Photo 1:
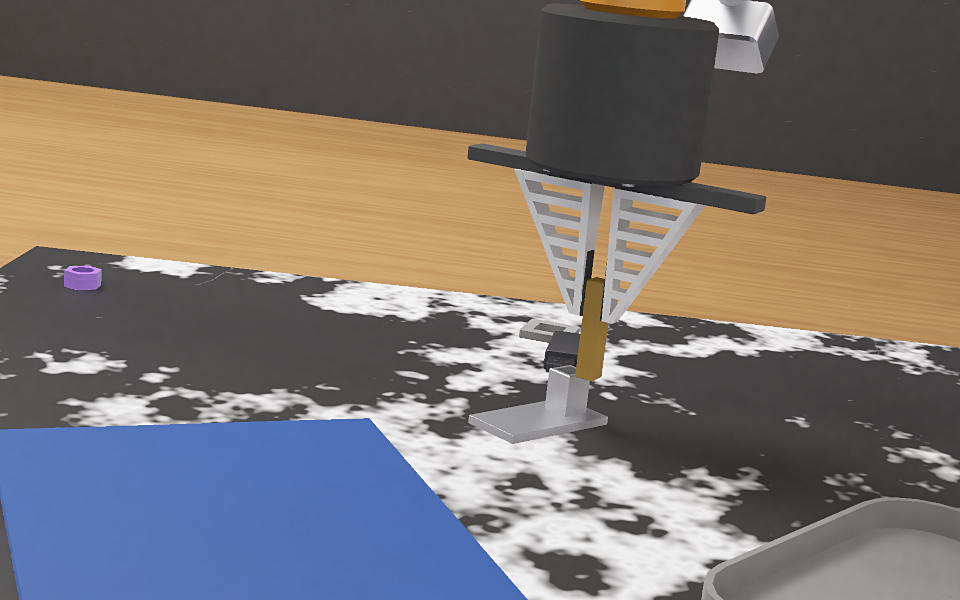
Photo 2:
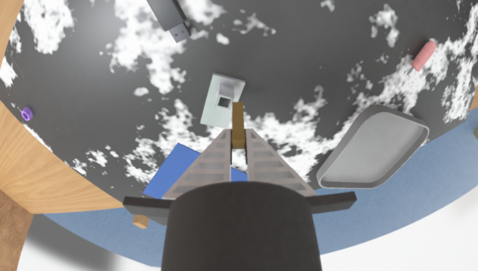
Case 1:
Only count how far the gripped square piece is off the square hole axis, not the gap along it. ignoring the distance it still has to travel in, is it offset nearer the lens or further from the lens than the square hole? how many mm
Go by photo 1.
nearer the lens, 7 mm
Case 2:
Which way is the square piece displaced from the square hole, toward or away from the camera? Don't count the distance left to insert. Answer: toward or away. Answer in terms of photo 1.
toward
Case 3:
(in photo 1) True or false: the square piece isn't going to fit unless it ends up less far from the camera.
False
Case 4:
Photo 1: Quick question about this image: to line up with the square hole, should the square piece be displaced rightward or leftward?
It should be displaced leftward.
